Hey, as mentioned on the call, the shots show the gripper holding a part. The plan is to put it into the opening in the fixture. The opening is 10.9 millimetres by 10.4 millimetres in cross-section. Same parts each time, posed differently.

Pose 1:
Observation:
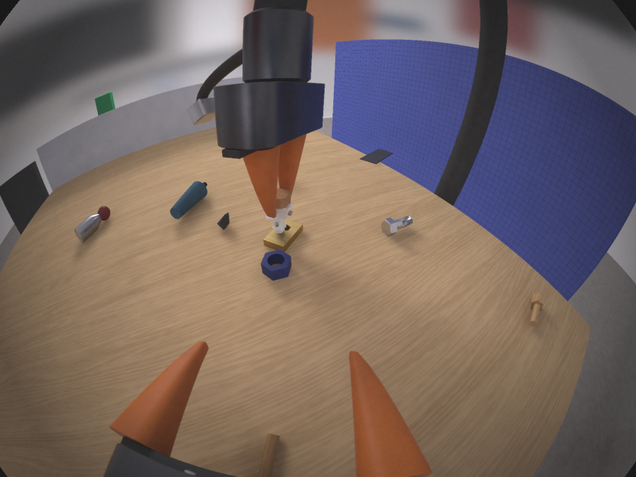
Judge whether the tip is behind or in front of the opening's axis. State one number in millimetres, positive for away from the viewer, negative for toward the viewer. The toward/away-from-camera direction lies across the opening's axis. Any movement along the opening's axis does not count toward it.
-5.6
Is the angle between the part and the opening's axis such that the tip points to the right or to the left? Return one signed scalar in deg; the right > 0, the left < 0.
-2
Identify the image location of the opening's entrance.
[285, 227]
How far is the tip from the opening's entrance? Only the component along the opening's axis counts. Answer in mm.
0.5 mm

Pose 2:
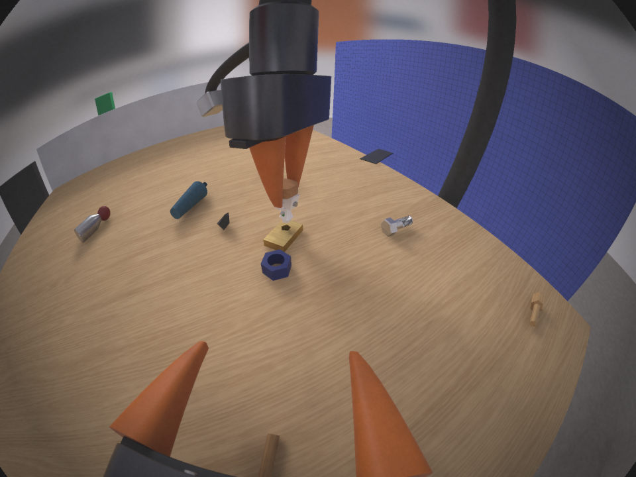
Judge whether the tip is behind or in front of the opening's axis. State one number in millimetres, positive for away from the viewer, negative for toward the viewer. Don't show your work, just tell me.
3.9
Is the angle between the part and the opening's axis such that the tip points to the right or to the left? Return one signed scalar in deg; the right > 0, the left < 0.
-1
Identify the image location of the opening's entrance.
[285, 227]
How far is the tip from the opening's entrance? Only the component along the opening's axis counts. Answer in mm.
6.6 mm

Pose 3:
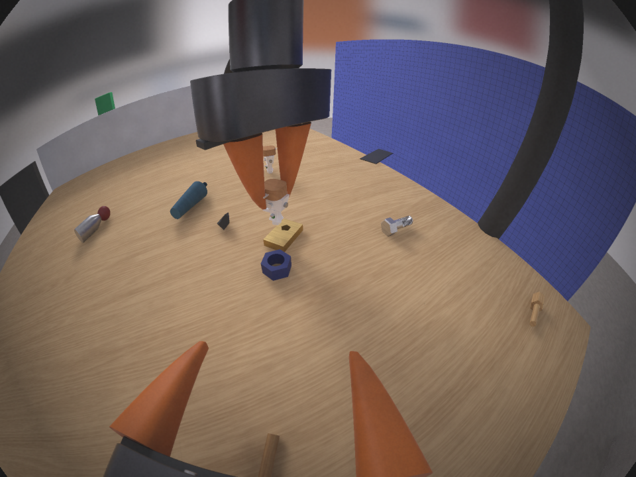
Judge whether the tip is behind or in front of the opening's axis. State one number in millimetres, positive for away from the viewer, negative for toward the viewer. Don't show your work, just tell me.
-5.6
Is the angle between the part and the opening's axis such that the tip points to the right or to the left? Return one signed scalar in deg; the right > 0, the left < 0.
0
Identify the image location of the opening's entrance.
[285, 227]
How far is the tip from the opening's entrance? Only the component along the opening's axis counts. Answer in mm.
12.1 mm

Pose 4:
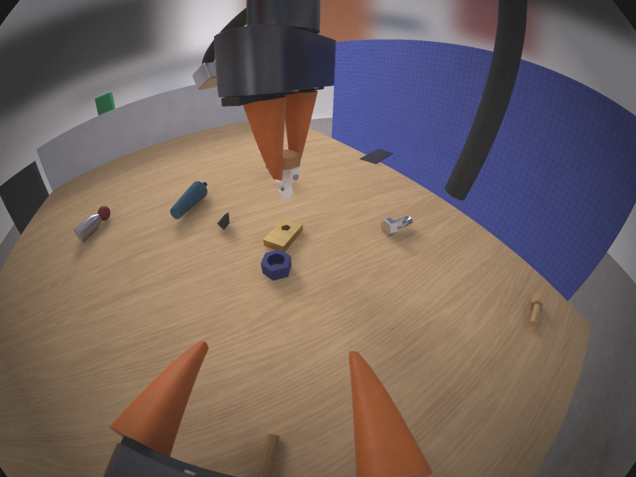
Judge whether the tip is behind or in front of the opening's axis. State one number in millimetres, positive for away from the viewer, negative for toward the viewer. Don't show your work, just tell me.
-3.5
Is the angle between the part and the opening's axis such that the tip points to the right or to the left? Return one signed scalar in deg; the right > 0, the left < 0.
-2
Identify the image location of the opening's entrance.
[285, 227]
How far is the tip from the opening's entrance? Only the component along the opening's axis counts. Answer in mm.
41.6 mm

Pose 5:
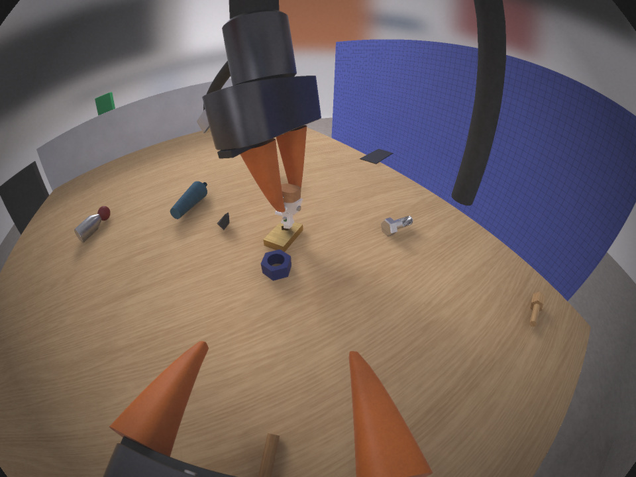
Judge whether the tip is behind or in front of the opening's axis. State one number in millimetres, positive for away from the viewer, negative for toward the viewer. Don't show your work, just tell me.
-1.3
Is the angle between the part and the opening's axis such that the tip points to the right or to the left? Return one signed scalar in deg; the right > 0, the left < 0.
-4
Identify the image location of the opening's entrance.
[285, 227]
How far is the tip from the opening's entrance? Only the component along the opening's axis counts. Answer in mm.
2.4 mm
